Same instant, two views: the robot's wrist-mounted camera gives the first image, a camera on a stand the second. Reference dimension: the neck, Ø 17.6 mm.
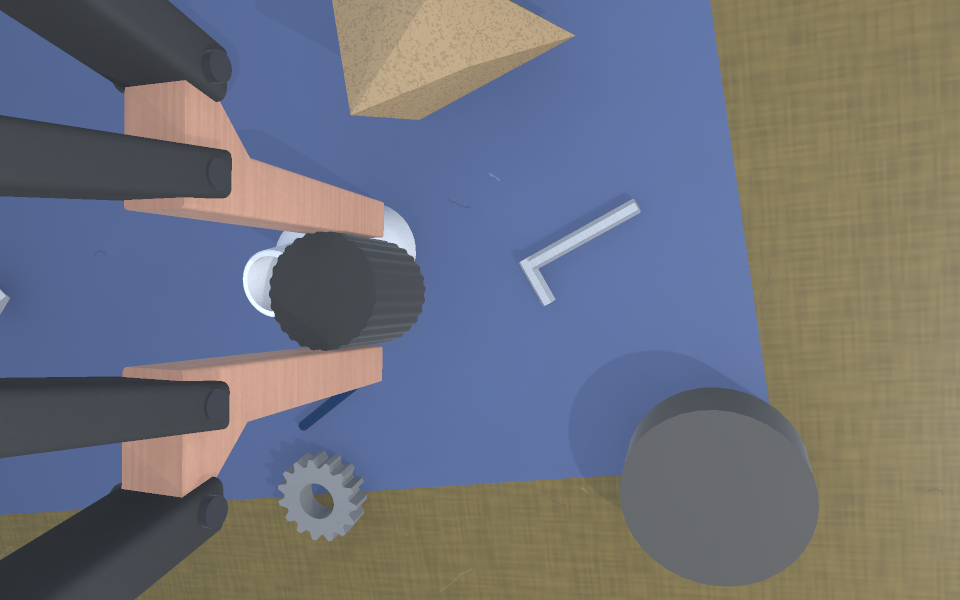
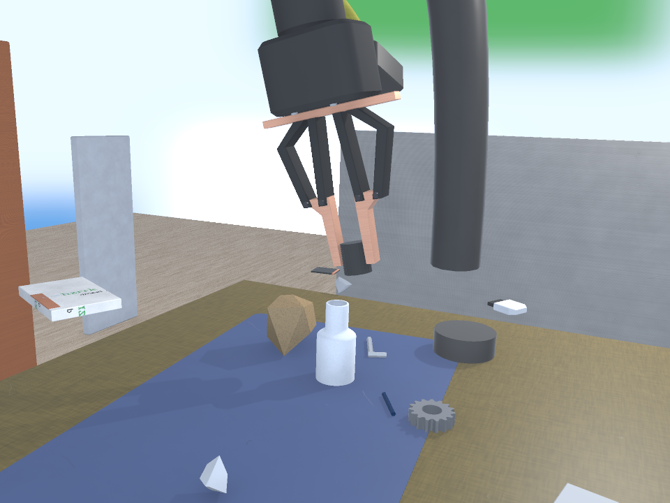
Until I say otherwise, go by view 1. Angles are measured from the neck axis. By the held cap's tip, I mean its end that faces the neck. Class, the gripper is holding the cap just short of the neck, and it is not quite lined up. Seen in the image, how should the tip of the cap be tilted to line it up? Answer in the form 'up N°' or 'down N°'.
up 11.0°
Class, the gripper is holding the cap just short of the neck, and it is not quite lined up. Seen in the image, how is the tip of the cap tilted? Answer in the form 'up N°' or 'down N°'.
down 11.0°
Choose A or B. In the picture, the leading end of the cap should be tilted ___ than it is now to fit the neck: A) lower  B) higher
B
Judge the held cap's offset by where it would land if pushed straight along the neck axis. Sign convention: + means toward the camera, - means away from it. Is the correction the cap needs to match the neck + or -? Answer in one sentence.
The correction is -.
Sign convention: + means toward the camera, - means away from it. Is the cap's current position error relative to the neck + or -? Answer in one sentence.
The error is +.
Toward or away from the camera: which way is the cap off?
Toward the camera
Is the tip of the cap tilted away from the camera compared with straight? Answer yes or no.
yes
